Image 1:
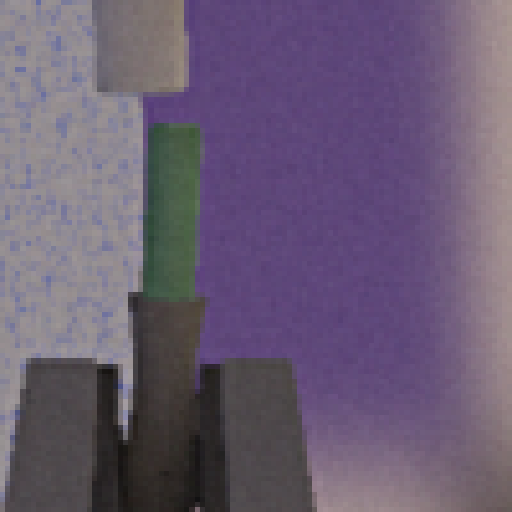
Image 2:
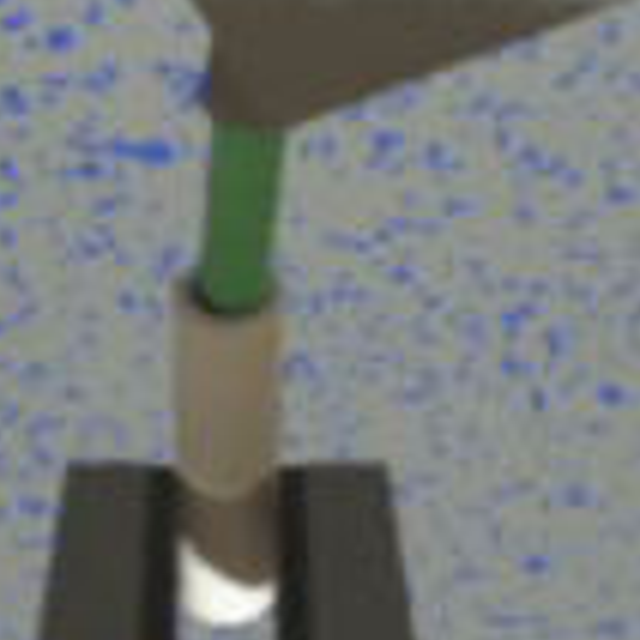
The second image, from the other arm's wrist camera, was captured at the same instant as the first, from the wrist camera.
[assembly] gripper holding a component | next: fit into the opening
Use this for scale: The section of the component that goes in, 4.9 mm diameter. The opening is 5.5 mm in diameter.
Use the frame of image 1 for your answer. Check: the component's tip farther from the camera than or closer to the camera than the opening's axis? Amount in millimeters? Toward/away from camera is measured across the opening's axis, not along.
Closer, 0.3 mm
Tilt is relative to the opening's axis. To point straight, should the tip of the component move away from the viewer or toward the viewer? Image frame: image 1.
toward
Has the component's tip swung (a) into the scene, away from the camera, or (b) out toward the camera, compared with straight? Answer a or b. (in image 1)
a
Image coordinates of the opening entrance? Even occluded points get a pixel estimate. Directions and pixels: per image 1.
[141, 91]
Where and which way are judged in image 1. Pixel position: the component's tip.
[175, 123]
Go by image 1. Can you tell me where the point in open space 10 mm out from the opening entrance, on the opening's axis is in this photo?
[144, 200]
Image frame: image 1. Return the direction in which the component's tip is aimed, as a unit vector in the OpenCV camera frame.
[0.04, -0.99, -0.14]
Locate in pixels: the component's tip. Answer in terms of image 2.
[232, 290]
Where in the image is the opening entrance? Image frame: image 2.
[227, 291]
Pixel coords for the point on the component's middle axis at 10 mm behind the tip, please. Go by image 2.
[244, 173]
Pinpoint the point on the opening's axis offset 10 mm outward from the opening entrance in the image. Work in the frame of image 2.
[228, 184]
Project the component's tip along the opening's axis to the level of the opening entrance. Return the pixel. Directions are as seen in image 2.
[232, 321]
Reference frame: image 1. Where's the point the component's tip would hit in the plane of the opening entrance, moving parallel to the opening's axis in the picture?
[174, 90]
